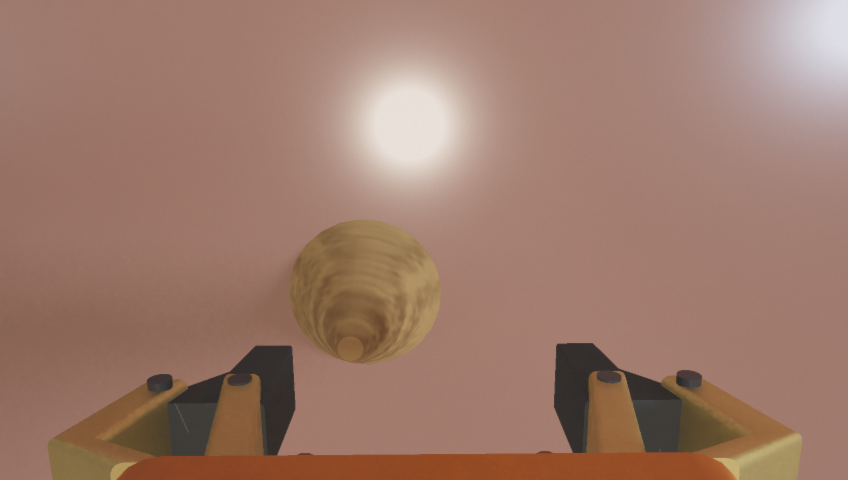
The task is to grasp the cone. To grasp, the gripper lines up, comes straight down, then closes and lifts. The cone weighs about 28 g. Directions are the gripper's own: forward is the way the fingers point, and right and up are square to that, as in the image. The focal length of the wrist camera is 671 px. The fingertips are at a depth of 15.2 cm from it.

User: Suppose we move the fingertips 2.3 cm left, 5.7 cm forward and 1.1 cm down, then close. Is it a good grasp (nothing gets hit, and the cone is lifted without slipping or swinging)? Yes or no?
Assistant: Yes
